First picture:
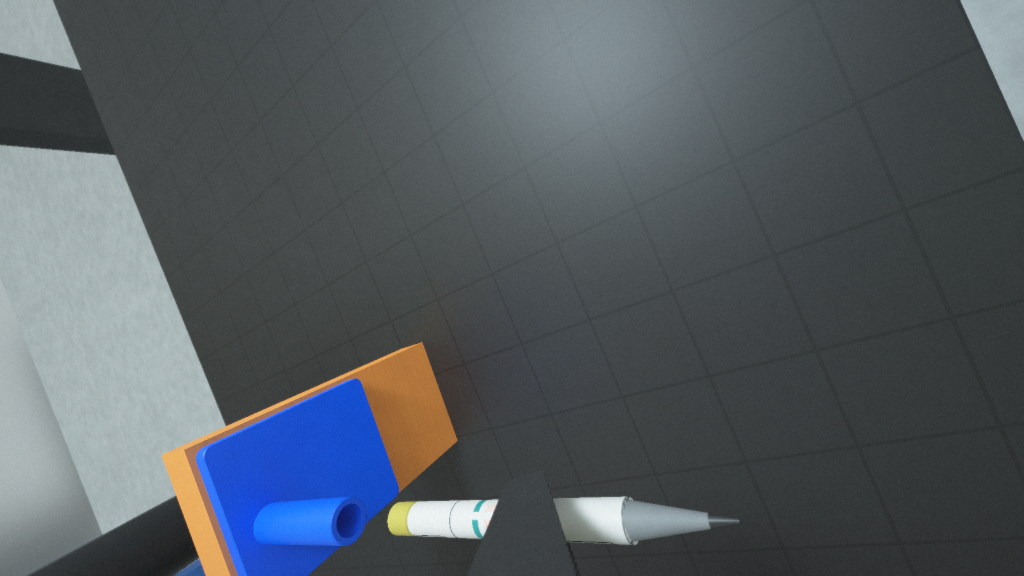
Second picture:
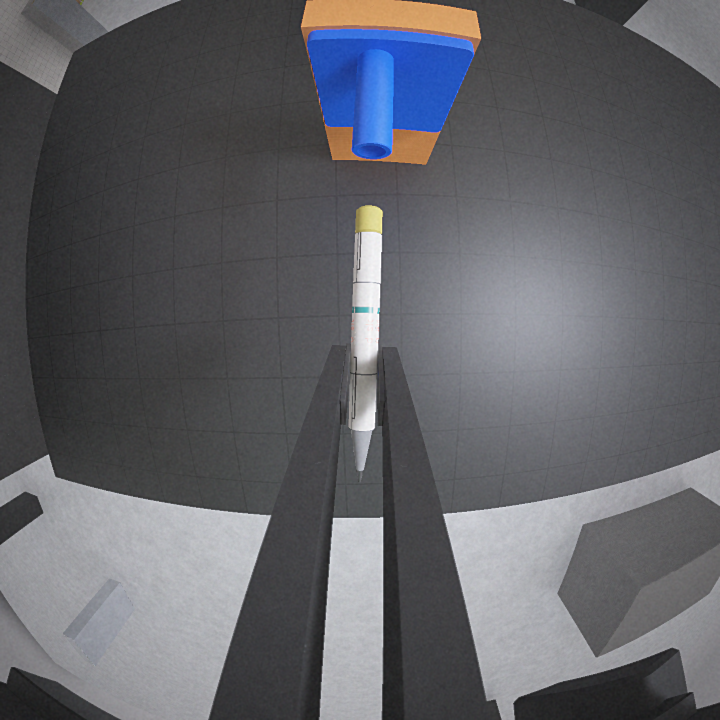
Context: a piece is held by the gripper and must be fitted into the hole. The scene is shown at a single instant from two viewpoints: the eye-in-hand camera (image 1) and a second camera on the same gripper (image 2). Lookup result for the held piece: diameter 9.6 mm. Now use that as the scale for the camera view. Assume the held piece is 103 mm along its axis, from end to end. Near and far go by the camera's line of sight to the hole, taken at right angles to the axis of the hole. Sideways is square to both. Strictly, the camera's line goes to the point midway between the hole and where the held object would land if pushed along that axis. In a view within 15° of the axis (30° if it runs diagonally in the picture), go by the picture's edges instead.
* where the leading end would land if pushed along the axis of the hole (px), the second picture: (371, 152)
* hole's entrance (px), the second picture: (371, 151)
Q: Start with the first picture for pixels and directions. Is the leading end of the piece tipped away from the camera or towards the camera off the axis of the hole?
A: away
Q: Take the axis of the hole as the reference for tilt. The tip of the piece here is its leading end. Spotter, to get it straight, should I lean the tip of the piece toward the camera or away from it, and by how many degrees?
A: Toward the camera, 3°
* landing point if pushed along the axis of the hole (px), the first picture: (350, 519)
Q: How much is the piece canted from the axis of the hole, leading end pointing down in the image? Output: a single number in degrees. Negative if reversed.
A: -1
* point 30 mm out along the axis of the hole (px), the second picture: (368, 224)
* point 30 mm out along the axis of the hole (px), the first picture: (409, 518)
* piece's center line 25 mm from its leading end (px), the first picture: (453, 518)
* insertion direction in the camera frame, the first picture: [-0.83, 0.29, 0.47]
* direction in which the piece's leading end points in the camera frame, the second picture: [0.04, -0.99, -0.10]
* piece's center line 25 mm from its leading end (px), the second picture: (367, 274)
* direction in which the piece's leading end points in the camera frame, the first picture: [-0.80, 0.29, 0.52]
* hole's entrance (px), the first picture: (349, 520)
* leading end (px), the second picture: (369, 209)
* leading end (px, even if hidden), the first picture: (397, 518)
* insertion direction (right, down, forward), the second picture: [0.04, -0.99, -0.15]
